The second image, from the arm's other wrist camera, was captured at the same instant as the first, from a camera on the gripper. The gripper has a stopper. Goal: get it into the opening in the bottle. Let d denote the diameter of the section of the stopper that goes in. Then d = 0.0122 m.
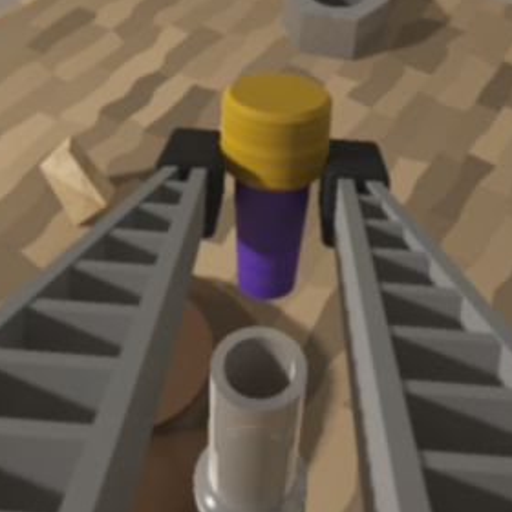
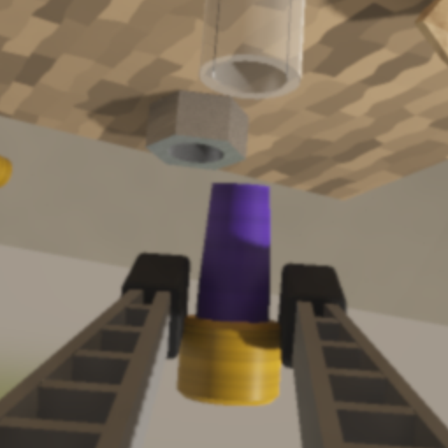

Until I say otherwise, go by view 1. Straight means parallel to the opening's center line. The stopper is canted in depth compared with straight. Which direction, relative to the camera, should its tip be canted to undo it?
Away from the camera

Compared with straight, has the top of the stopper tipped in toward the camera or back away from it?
It has tipped 15 degrees back away from the camera.

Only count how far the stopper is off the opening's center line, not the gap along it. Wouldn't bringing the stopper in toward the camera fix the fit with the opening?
Yes

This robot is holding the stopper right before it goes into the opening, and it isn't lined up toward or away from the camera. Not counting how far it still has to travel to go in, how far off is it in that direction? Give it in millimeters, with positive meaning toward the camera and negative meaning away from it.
-5 mm

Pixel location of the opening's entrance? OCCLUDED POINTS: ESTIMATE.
(258, 367)

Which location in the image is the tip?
(266, 281)

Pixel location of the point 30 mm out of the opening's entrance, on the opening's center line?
(266, 255)

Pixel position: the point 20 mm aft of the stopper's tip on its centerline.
(272, 178)

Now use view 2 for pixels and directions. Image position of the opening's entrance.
(249, 77)

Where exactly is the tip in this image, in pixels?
(240, 185)

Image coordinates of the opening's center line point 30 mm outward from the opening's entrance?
(237, 251)

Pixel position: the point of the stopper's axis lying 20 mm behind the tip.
(233, 304)

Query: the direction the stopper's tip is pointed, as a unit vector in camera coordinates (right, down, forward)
[0.06, -1.00, 0.04]

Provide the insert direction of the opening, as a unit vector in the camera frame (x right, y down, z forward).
[0.07, -0.95, 0.30]

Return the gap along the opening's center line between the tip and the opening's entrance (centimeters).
1.7

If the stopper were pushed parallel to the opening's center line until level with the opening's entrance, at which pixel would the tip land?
(247, 89)

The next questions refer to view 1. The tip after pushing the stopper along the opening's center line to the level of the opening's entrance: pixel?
(261, 343)

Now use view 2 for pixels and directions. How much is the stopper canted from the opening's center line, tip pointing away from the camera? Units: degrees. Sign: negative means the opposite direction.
-15

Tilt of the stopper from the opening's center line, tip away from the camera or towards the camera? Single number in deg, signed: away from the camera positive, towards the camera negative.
-15
